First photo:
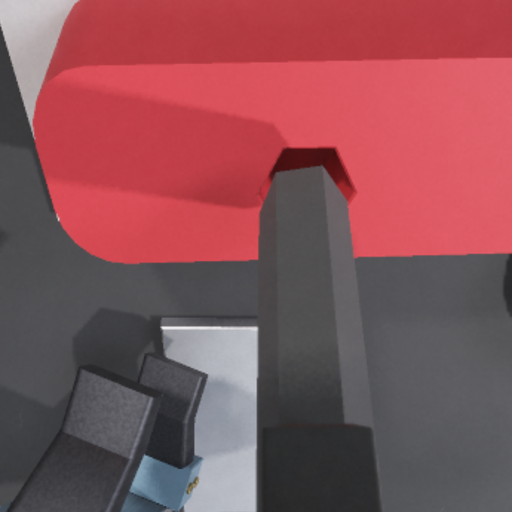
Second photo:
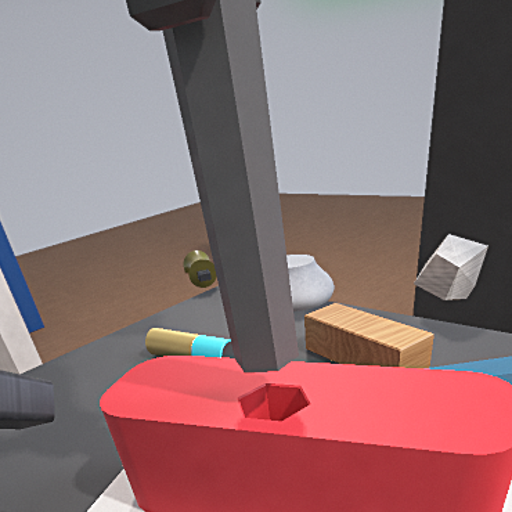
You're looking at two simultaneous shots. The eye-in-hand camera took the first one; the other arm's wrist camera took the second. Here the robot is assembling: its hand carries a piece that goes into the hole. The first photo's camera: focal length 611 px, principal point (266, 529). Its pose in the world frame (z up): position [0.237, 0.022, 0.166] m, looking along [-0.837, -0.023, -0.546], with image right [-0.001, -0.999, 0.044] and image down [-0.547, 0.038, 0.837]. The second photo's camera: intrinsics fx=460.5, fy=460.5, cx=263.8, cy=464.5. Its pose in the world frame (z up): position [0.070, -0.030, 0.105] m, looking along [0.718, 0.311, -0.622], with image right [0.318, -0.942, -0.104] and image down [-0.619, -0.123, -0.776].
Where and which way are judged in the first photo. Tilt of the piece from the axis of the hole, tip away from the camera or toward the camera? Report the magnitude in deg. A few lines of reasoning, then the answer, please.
Tip at (302, 207)
50 mm back along its center line: (313, 405)
If it were straight, that would be at (329, 395)
The difference has a component of 7.2 px away from the camera
At about 4.84 px/mm, that's 7.2 / 4.84 = 1.5 mm
Its back end leans asin(1.5 / 50) = 2° that way, so its tip points toward the camera
Answer: toward, 2 degrees

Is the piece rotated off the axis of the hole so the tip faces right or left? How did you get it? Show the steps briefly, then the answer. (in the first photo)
Tip at (302, 207)
50 mm back along its center line: (313, 405)
If it were straight, that would be at (329, 395)
The difference has a component of 17.4 px left
At about 6.83 px/mm, that's 17.4 / 6.83 = 2.5 mm
Its back end leans asin(2.5 / 50) = 3° that way, so its tip points right
Answer: right

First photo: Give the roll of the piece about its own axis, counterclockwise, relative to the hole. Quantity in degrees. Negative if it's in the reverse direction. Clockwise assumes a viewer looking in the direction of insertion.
8

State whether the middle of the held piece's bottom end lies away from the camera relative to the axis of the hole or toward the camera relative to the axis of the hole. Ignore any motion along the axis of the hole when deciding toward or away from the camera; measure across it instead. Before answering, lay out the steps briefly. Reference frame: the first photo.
The first photo: tip at (302, 207), hole at (306, 194)
The second photo: tip at (266, 357), hole at (273, 400)
Let g be the gap along the axis, d the offset away from the first photo's camera, and s the offset to the right in the first photo
s ≈ -1.1 mm
In the first photo it looks 2.1 mm out along the axis: 0.48 g + 0.88 d + 0.01 s = 2.1
In the second photo it looks 11.2 mm out along the axis: 0.86 g - 0.5 d - 0.09 s = 11.2
Solving: g = 10.9 mm, d = -3.5 mm
Answer: toward
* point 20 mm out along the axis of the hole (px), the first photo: (315, 251)
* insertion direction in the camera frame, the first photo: [-0.04, -0.84, 0.55]
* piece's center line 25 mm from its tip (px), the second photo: (249, 257)
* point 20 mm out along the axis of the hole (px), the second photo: (265, 329)
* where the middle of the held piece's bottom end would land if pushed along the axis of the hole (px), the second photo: (270, 394)
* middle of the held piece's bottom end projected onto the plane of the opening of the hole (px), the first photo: (298, 178)

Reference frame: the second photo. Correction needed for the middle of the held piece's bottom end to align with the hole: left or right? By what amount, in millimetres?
right, 0.5 mm
